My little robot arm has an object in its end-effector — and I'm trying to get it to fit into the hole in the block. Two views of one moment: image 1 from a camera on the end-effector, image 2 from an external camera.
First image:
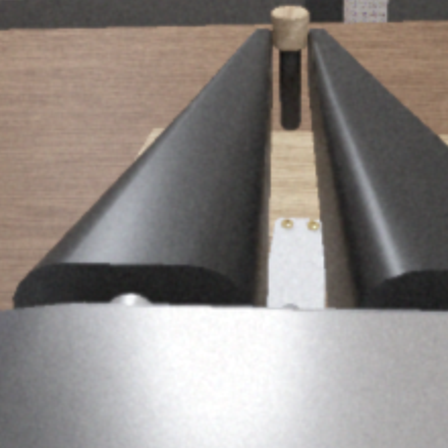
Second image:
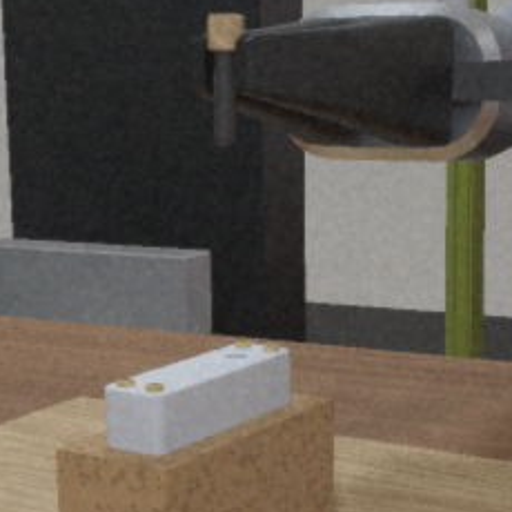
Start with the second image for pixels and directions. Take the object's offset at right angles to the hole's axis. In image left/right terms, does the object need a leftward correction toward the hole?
No
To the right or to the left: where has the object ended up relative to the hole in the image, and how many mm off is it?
To the left, 2 mm
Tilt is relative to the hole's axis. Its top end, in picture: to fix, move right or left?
left
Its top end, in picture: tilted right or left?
right
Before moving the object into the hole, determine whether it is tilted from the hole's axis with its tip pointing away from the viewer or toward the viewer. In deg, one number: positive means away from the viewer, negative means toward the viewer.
-3
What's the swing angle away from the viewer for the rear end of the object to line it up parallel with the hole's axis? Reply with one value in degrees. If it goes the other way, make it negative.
-3
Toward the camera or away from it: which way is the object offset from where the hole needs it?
Toward
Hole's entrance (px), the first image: (290, 311)
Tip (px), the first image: (290, 130)
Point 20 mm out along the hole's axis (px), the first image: (289, 262)
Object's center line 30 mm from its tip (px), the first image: (289, 41)
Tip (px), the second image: (224, 146)
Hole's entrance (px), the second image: (236, 356)
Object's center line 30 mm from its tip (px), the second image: (225, 47)
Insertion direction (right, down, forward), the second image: [0.01, 0.99, 0.17]
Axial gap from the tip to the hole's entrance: 67 mm
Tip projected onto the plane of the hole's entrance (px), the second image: (228, 358)
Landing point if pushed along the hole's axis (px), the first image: (292, 303)
